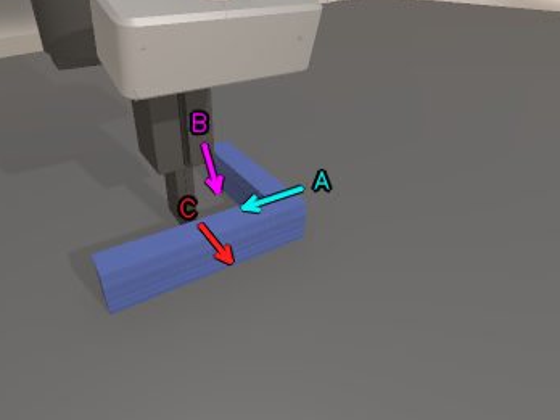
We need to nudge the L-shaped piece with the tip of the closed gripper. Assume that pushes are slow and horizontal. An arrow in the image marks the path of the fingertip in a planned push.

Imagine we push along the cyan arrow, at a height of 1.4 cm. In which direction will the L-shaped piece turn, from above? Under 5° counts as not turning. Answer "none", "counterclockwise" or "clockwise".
none
